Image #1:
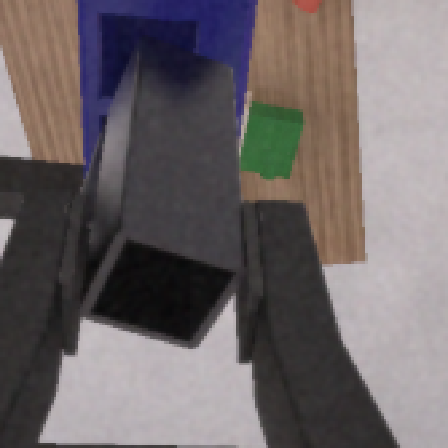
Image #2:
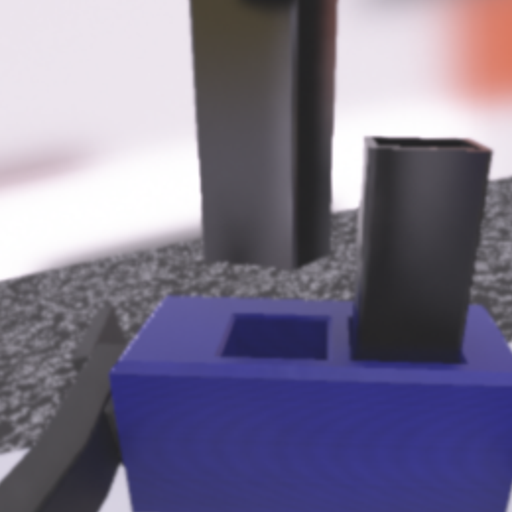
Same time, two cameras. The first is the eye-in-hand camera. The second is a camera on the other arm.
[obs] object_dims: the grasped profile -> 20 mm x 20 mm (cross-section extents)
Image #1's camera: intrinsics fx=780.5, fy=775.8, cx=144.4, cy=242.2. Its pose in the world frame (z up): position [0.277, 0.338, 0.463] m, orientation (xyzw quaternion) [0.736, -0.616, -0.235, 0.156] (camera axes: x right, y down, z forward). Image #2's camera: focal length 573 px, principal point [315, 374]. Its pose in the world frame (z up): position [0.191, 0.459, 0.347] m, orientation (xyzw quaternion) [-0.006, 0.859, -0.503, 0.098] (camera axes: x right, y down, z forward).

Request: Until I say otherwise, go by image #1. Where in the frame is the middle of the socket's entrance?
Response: [147, 63]

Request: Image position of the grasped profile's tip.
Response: [169, 92]

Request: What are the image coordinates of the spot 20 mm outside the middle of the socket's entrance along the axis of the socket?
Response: [133, 113]

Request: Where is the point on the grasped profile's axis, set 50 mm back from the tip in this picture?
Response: [161, 261]

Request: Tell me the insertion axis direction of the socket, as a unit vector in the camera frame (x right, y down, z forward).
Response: [0.14, -0.67, 0.73]

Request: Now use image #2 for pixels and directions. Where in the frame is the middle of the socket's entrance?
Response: [277, 334]

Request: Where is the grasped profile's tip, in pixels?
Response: [269, 256]

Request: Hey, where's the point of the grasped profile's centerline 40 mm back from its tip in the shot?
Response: [266, 26]

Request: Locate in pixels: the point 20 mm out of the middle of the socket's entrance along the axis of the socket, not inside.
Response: [277, 236]

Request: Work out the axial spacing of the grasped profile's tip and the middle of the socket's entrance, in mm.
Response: 14 mm

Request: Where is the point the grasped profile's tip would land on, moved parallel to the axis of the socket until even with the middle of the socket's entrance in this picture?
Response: [270, 321]

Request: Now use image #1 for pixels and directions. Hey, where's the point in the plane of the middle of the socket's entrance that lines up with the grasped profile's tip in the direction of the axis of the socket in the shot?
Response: [177, 57]

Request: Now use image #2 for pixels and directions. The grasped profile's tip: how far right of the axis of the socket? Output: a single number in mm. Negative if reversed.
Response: -1

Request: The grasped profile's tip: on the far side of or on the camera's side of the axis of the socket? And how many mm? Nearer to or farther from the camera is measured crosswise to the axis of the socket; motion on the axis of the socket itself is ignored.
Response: Far side, 7 mm

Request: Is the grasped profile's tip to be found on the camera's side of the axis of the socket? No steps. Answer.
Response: No

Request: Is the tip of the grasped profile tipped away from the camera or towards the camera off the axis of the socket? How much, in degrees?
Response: Towards, 5°

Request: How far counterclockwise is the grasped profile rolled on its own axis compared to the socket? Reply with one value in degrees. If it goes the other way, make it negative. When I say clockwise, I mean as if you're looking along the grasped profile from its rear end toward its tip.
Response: -20

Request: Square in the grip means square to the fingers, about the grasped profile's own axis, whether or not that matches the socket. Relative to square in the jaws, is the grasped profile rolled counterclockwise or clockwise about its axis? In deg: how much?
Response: Clockwise, 20°

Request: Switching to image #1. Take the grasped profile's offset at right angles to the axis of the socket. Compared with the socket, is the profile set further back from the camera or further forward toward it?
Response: Further forward

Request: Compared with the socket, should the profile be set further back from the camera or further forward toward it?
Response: Further back
